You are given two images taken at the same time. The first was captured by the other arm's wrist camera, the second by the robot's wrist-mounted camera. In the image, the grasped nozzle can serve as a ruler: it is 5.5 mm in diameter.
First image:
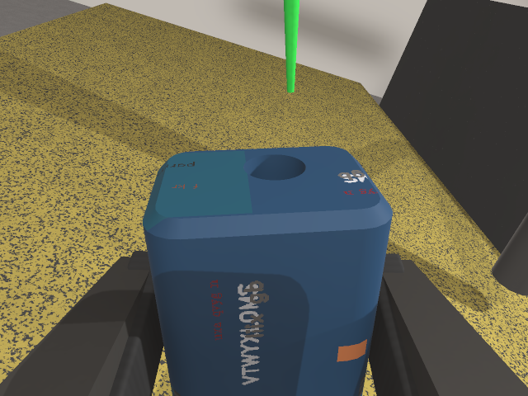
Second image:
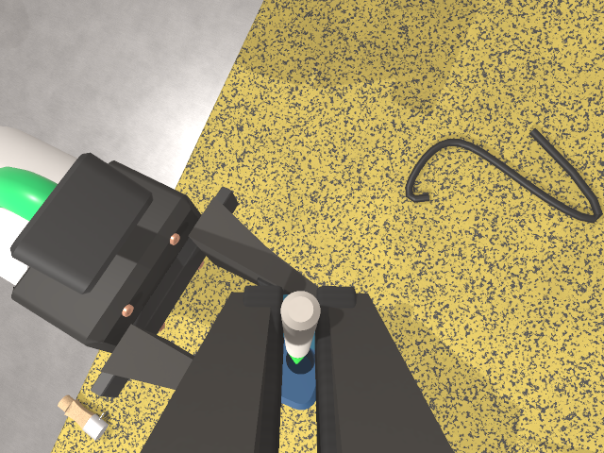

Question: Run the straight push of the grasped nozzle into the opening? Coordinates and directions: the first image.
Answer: Not yet. Shift the grasped nozzle 2.4 mm to the left. Then slide it straight in.
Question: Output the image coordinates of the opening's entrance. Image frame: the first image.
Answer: (274, 166)
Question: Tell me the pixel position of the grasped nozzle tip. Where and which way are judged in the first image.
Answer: (290, 91)
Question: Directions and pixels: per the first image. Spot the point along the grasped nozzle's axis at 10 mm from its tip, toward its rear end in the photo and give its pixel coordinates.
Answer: (291, 21)
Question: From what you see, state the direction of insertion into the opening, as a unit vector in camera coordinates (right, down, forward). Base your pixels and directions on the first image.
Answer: [0.01, 0.88, 0.48]
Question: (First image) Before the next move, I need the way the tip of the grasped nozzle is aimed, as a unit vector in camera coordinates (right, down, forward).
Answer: [0.02, 0.88, 0.48]
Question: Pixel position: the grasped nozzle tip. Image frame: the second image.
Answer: (296, 362)
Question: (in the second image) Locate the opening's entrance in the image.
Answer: (300, 358)
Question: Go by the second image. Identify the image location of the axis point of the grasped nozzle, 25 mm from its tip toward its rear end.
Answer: (297, 355)
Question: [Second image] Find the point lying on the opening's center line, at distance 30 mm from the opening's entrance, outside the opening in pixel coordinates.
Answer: (301, 351)
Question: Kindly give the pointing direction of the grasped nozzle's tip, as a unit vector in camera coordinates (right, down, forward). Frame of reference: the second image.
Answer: [-0.02, 0.35, 0.94]
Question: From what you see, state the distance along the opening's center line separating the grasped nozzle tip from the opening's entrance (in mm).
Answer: 12.7
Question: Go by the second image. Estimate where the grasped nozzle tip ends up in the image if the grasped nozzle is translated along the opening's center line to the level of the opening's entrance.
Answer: (296, 364)
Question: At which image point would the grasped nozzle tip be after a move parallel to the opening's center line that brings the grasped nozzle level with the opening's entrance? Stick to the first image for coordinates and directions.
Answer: (288, 167)
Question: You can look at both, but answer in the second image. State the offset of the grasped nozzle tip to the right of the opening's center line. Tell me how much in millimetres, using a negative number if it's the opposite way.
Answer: -1.4
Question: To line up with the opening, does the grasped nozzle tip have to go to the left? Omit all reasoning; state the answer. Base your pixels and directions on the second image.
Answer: No
